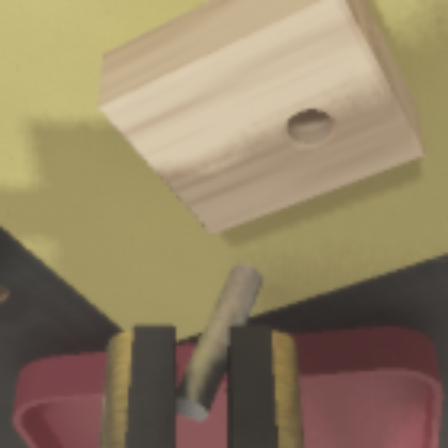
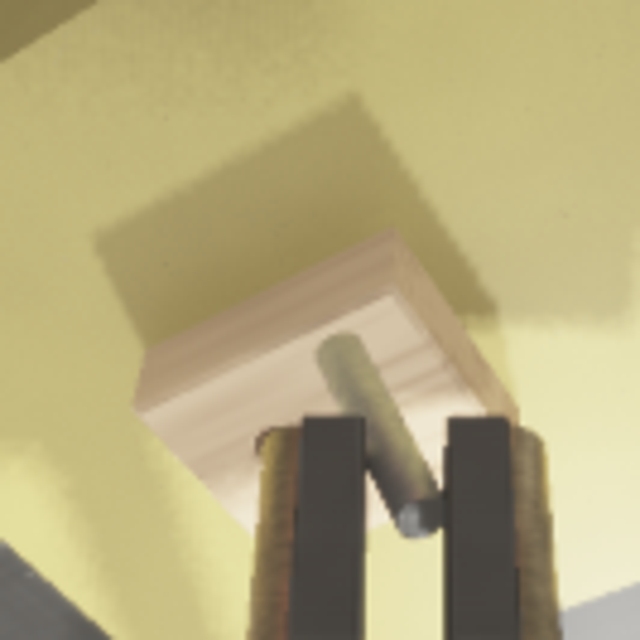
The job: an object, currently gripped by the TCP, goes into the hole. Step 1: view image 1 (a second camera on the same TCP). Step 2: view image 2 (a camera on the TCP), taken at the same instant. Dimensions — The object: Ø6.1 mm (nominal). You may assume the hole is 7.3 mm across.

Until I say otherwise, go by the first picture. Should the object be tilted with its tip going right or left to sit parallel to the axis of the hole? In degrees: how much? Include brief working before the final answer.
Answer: Tip at (246, 276)
20 mm back along its center line: (207, 366)
If it were straight, that would be at (249, 374)
The difference has a component of 41.4 px left
At about 6.11 px/mm, that's 41.4 / 6.11 = 6.8 mm
Its rear end leans asin(6.8 / 20) = 20° that way, so its tip points right
=> left, 20 deg
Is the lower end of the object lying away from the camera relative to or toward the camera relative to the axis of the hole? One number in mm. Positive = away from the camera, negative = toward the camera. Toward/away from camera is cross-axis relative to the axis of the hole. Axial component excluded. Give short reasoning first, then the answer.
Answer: The first picture: tip at (246, 276), hole at (310, 129)
The second picture: tip at (339, 353), hole at (280, 449)
Let g be the gap along the axis, d the offset away from the first picture's camera, and s the offset to the right in the first picture
s ≈ -11.8 mm
In the first picture it looks 23.6 mm out along the axis: 0.69 g + 0.72 d + 0.04 s = 23.6
In the second picture it looks -11.9 mm out along the axis: 0.68 g - 0.71 d + 0.18 s = -11.9
Solving: g = 10.3 mm, d = 23.6 mm
=> 23.6
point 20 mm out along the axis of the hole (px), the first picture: (318, 226)
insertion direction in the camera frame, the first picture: [0.01, -0.84, 0.54]
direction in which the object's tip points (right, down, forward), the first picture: [0.35, -0.79, 0.51]
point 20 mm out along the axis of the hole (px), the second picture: (269, 558)
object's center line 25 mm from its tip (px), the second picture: (412, 495)
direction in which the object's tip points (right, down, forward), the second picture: [-0.33, -0.65, 0.69]
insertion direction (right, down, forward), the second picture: [0.01, -0.68, 0.74]
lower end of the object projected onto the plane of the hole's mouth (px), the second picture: (342, 301)
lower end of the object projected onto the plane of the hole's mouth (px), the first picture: (245, 230)
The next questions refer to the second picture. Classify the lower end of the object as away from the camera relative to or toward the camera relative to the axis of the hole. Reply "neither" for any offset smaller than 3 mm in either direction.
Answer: toward
